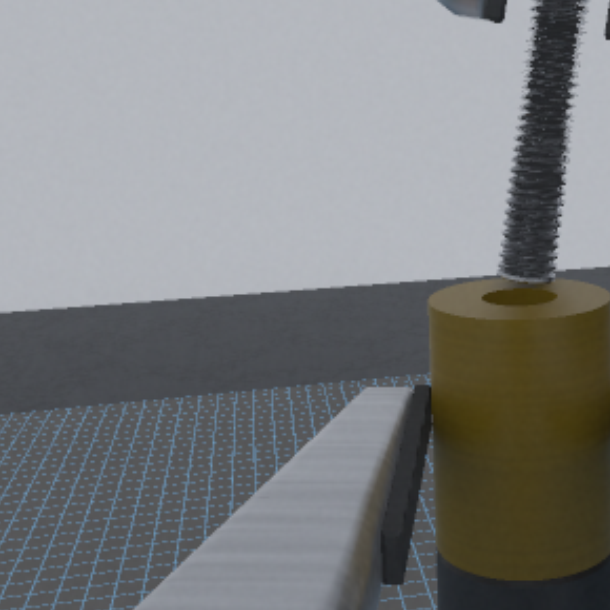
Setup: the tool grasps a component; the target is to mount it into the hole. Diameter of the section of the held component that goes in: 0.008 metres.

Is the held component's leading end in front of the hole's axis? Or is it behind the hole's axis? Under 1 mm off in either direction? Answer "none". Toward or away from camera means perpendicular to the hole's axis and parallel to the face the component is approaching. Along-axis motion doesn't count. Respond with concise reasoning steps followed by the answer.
Lower end at [525, 278], hole at [519, 296]
Gap along the axis ≈ 0.6 mm
Pushed straight in, it lands at [525, 282]
Its miss has a component of 13.9 px away from the viewer
Scale that way ≈ 1.75 px/mm
Offset = 13.9 / 1.75 = 7.9 mm
So: behind
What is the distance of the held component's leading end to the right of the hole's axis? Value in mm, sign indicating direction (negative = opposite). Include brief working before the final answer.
Lower end at [525, 278], hole at [519, 296]
Gap along the axis ≈ 0.6 mm
Pushed straight in, it lands at [525, 282]
Its miss has a component of 6.6 px to the right
Scale that way ≈ 7.8 px/mm
Offset = 6.6 / 7.8 = 0.8 mm
So: 0.8
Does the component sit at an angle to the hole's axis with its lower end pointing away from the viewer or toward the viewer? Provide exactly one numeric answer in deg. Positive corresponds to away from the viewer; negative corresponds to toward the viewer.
-1
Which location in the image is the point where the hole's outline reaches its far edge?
[519, 288]
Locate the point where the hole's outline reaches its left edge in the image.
[481, 297]
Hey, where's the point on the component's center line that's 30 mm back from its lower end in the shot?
[553, 51]
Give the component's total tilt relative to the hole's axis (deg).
9°
